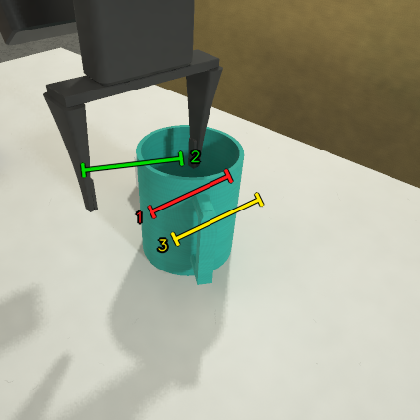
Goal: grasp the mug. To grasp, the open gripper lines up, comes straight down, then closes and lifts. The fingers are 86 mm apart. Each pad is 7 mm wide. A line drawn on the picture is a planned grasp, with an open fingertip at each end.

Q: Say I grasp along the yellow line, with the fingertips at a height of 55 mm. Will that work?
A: Yes
